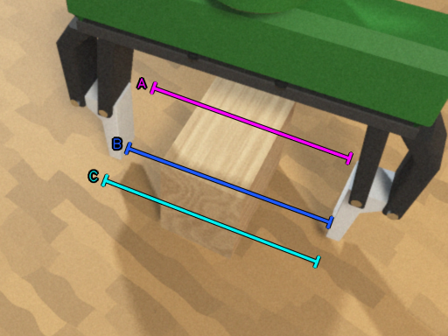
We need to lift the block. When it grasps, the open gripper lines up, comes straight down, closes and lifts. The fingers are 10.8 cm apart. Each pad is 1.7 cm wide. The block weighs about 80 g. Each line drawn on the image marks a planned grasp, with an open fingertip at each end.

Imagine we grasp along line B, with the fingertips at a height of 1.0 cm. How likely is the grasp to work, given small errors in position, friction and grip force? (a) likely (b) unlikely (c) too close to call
a
